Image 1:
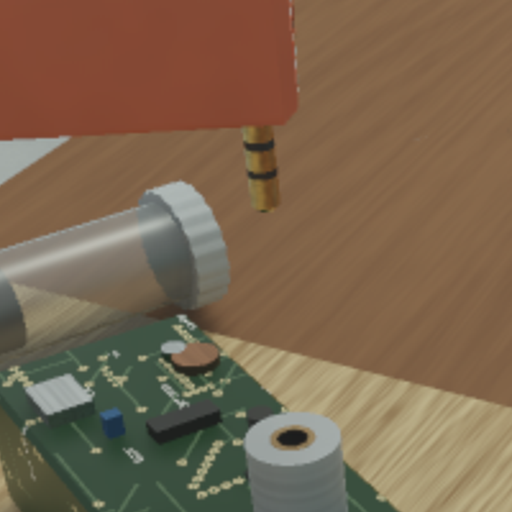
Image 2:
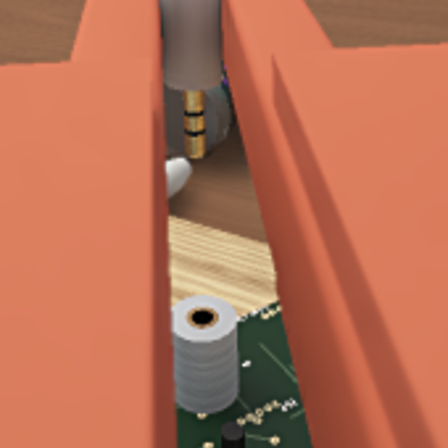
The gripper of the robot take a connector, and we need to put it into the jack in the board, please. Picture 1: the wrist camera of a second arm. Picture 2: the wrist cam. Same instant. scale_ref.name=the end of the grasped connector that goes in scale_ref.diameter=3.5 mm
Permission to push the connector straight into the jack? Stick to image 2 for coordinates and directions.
Yes. It's lined up and straight, so push it straight in.
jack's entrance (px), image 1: (292, 438)
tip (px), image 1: (266, 207)
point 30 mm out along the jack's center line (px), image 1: (268, 229)
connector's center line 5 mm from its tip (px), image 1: (261, 168)
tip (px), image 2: (195, 154)
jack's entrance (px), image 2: (202, 317)
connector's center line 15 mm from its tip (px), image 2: (193, 73)
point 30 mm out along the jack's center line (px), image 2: (197, 168)
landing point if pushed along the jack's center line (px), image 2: (201, 317)
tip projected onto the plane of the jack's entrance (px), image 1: (292, 437)

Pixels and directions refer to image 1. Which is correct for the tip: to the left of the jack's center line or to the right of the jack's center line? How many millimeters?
0.0 mm
